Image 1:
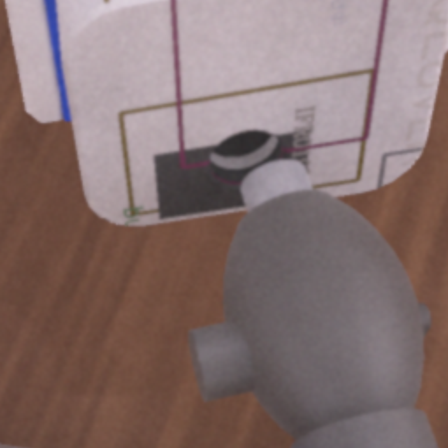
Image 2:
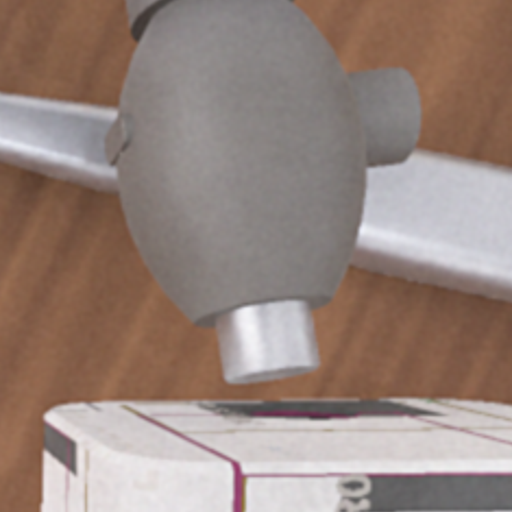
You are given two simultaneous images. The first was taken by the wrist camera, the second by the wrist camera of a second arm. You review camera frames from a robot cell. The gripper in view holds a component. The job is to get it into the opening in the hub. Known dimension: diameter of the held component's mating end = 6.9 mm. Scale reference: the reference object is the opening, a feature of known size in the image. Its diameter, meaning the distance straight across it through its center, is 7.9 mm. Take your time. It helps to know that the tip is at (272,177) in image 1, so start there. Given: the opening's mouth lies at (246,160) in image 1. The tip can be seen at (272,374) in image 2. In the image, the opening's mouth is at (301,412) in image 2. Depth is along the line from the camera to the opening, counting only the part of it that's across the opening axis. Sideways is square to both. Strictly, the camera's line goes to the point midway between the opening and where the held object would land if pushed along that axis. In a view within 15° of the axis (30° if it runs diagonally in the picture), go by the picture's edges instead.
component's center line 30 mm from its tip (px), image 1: (358,439)
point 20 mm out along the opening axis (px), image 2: (313,144)
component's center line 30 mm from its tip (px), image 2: (211,5)
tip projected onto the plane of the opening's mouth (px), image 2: (270,412)
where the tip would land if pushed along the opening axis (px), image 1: (267,159)

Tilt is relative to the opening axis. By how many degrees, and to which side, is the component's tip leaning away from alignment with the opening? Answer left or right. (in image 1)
2.9 degrees, left

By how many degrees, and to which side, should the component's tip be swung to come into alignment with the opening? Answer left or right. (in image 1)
2.9 degrees, right

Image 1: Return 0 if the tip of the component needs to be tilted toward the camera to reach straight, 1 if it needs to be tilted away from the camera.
1

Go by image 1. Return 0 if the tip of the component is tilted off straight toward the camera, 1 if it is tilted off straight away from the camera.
0

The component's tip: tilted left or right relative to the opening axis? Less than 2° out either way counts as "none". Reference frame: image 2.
right

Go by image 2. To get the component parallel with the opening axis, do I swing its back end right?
yes
